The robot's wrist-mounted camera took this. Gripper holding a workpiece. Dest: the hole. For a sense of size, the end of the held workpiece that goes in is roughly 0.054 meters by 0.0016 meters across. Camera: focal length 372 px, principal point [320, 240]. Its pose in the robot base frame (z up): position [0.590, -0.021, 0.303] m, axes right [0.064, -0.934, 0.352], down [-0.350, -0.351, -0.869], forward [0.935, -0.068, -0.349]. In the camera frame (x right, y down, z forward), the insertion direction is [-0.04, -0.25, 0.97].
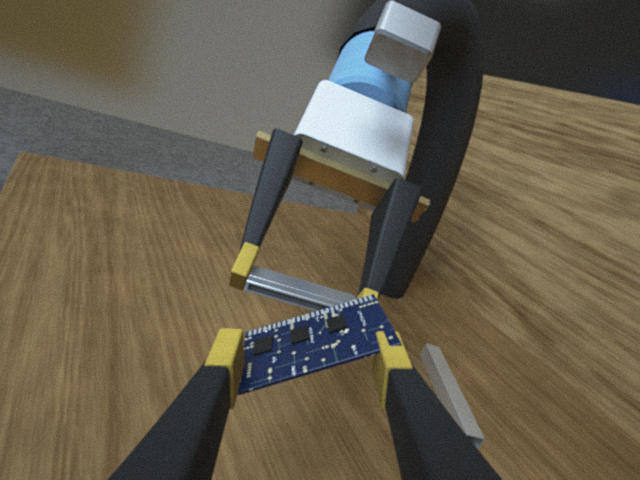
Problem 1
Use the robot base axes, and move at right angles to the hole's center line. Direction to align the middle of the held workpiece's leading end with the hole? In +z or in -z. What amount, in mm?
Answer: -z, 8.7 mm
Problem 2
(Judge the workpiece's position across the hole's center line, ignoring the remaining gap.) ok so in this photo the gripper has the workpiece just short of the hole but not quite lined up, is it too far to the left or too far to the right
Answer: too far to the right
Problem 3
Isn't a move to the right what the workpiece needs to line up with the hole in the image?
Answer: No
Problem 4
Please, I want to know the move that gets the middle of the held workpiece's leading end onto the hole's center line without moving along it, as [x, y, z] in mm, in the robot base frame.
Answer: [-1.2, 0.0, -8.7]
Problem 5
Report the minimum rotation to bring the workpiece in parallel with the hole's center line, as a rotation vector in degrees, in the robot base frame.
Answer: [-1, 2, -5]
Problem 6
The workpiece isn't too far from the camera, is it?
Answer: No, it isn't.
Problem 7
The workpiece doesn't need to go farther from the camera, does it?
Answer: Yes, it does.
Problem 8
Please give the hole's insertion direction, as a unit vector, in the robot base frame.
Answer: [0.99, 0.06, -0.13]
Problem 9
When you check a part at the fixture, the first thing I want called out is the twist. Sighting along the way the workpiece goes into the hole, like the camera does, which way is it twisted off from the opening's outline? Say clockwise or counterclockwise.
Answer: counterclockwise
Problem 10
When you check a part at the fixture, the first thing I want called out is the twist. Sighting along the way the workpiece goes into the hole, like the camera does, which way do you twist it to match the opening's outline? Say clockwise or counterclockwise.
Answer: clockwise
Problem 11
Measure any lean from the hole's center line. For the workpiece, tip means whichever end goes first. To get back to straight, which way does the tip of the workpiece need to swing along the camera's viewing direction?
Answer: Away from the camera
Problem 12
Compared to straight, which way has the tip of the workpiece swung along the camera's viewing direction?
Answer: Toward the camera
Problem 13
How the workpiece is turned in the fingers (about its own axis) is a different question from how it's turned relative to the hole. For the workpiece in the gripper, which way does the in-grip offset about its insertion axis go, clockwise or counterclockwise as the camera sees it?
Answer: counterclockwise
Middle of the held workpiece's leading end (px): [310, 314]
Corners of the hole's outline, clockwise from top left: [248, 283], [357, 315], [355, 321], [247, 289]
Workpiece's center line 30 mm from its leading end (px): [318, 359]
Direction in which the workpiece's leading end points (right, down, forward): [-0.11, -0.30, 0.95]
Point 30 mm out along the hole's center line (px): [303, 333]
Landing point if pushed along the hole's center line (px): [309, 286]
